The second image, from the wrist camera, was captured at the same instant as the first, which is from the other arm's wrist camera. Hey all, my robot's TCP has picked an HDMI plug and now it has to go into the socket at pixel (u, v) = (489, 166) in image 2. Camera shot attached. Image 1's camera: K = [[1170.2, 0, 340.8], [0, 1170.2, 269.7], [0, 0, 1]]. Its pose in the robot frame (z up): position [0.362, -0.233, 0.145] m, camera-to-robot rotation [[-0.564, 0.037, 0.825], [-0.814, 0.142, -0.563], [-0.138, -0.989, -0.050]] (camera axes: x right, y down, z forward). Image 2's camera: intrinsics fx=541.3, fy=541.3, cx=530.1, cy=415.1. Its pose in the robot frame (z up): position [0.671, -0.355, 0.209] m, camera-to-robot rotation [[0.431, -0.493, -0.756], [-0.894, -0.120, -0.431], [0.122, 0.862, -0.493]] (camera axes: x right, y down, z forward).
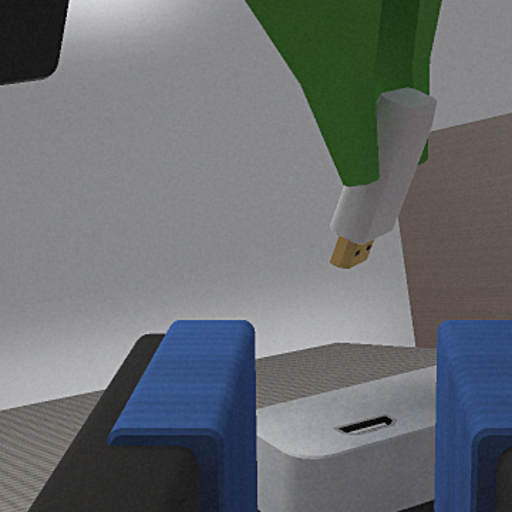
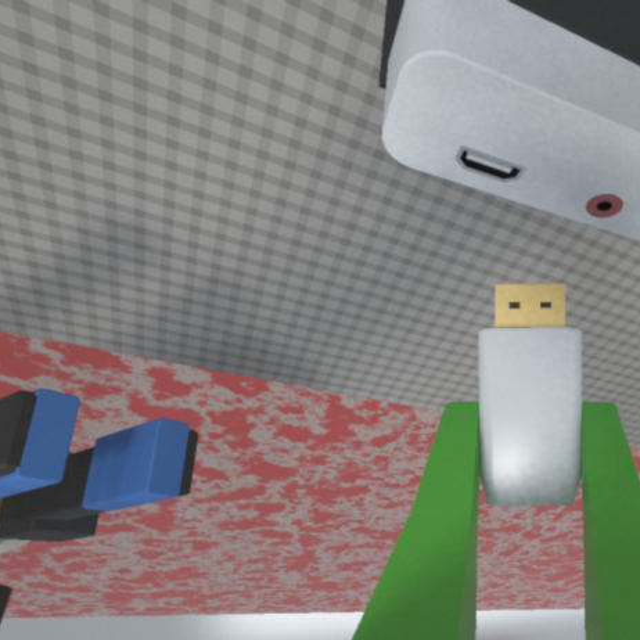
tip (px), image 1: [350, 261]
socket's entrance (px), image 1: [368, 425]
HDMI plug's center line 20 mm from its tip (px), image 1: [376, 189]
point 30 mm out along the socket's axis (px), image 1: [371, 309]
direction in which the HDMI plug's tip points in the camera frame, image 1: [-0.31, 0.86, 0.40]
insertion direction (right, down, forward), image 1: [-0.02, 0.96, 0.27]
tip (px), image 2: [530, 285]
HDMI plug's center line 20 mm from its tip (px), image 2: [530, 384]
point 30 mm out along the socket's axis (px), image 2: [486, 277]
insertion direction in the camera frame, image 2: [0.00, -0.96, 0.27]
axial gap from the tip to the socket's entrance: 38 mm
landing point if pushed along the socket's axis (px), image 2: [530, 130]
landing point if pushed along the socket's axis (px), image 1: [346, 403]
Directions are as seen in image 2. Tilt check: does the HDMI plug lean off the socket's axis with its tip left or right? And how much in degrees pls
1° left
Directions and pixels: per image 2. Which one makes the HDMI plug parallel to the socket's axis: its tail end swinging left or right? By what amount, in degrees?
1° left
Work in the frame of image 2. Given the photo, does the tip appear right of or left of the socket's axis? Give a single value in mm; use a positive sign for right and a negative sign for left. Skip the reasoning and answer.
9
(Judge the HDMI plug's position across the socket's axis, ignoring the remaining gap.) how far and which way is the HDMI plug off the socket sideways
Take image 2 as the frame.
9 mm right
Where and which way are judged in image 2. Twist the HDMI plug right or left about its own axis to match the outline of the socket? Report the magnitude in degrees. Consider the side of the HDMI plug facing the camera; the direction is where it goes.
27° right
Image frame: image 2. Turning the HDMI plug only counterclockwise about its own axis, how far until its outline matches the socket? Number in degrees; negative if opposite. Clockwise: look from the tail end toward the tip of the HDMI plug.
-27
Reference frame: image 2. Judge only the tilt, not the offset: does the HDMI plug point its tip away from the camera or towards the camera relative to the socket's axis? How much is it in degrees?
19° towards
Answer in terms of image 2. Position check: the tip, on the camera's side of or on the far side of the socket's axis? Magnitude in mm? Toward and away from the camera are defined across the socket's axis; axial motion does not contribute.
12 mm to the camera's side
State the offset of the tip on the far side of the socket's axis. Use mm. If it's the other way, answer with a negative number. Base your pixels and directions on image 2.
-12
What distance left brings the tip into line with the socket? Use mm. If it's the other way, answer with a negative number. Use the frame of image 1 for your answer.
-5
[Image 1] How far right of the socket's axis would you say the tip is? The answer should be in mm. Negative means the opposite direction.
-5
